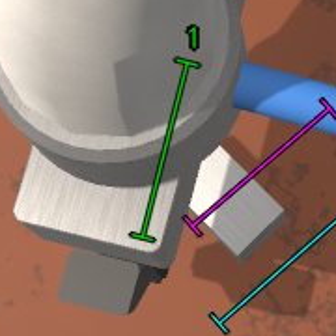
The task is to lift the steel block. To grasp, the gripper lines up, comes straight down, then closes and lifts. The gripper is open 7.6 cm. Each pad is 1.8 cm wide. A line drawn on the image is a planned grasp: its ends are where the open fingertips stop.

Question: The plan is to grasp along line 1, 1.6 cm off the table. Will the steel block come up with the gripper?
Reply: No
